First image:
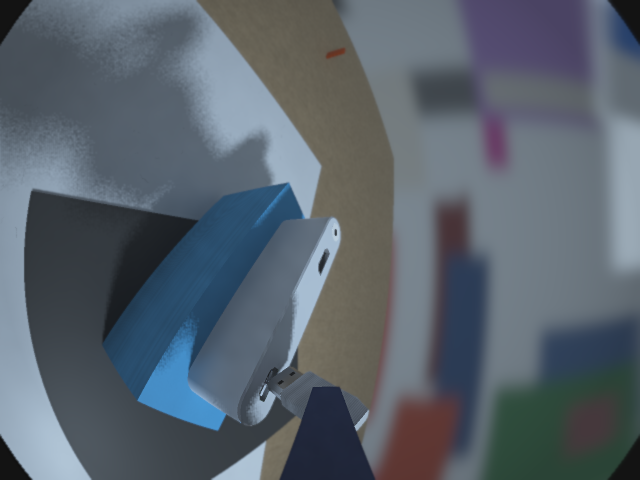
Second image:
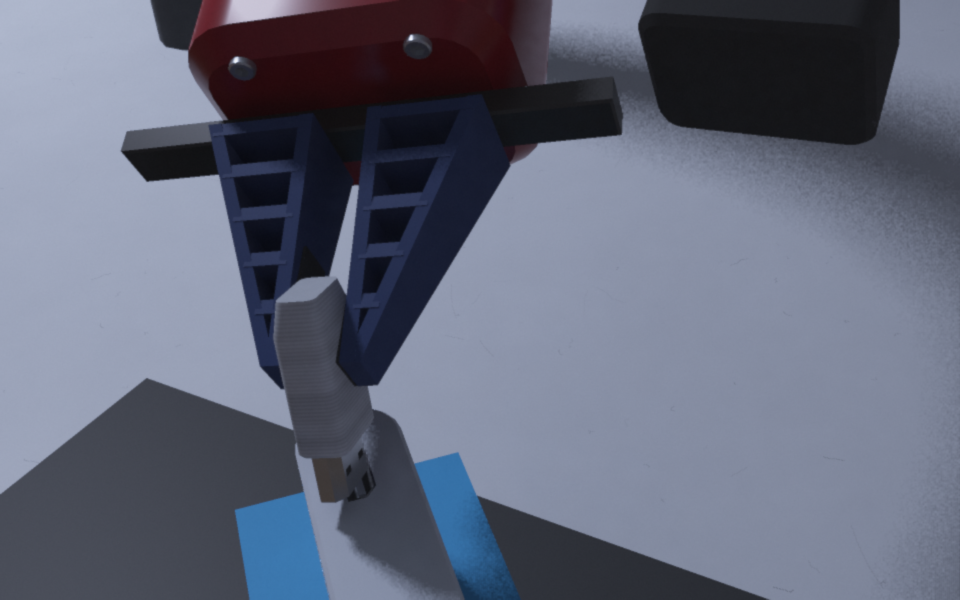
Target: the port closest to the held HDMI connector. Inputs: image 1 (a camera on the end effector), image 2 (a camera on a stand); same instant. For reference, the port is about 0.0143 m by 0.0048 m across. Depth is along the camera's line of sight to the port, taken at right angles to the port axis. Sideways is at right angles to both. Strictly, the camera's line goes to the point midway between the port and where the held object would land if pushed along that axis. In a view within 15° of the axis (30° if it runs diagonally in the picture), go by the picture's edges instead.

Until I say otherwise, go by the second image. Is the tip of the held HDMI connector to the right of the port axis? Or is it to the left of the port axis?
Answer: left

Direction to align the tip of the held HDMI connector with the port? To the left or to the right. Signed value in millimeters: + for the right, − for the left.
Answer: 1.9

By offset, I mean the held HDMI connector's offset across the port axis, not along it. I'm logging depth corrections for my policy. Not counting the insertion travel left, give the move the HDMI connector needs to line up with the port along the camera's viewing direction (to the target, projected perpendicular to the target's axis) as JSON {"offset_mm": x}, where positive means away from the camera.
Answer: {"offset_mm": 5.1}

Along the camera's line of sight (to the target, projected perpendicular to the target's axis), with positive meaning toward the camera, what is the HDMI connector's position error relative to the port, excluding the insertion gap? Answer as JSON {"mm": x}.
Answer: {"mm": 5.1}

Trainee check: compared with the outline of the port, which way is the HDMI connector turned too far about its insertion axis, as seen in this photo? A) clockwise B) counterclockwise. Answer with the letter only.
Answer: A

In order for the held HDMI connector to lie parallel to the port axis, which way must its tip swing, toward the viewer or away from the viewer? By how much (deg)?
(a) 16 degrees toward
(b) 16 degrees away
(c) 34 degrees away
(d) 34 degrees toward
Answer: b

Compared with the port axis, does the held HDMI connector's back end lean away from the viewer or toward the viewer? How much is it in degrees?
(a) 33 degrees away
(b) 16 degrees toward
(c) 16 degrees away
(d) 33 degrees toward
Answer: c
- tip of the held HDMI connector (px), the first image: (279, 376)
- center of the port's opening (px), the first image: (268, 384)
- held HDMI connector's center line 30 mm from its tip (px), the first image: (341, 416)
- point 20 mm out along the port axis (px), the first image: (313, 399)
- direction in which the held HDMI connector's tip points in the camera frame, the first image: [-0.76, -0.16, 0.63]
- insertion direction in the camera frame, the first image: [-0.89, 0.02, 0.46]
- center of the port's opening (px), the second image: (355, 471)
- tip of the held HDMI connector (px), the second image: (347, 483)
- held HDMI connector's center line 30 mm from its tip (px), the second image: (314, 325)
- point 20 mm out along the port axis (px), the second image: (338, 384)
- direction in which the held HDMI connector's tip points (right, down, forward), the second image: [0.15, 0.94, 0.32]
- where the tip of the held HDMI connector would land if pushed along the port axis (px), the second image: (348, 492)
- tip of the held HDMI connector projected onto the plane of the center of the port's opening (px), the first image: (275, 374)
